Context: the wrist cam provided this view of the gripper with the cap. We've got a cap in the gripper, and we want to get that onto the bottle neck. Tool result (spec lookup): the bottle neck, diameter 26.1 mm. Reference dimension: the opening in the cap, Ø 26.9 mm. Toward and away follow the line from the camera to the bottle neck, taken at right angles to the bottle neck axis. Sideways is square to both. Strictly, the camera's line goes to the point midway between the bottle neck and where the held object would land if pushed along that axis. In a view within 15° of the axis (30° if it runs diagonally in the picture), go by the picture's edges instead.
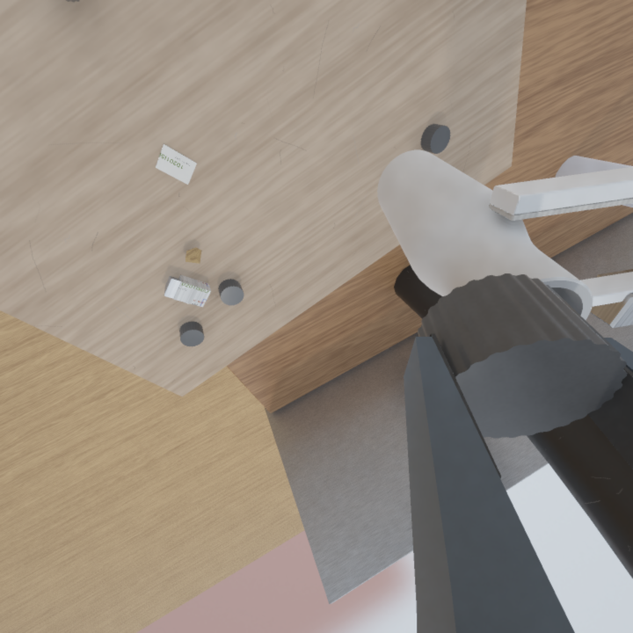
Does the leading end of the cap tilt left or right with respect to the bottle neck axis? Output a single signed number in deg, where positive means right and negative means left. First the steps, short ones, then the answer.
Leading end at (483, 329)
10 mm back along its center line: (501, 359)
If it were straight, that would be at (503, 359)
The difference has a component of 1.8 px left
At about 5.04 px/mm, that's 1.8 / 5.04 = 0.4 mm
Its tail end leans asin(0.4 / 10) = 2° that way, so its leading end points right
So: +2

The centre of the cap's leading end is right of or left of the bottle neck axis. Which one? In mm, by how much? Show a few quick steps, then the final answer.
Leading end at (483, 329), bottle neck at (532, 323)
Gap along the axis ≈ 0.8 mm
Pushed straight on, it lands at (482, 327)
Its miss has a component of 42.3 px left
Scale that way ≈ 4.6 px/mm
Offset = 42.3 / 4.6 = 9.2 mm
So: left, 9.2 mm
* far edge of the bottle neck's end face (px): (550, 348)
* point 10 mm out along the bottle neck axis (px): (558, 353)
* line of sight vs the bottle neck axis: 52 degrees
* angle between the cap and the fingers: 2 degrees
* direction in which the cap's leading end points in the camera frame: [0.04, -0.65, 0.76]
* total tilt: 2 degrees
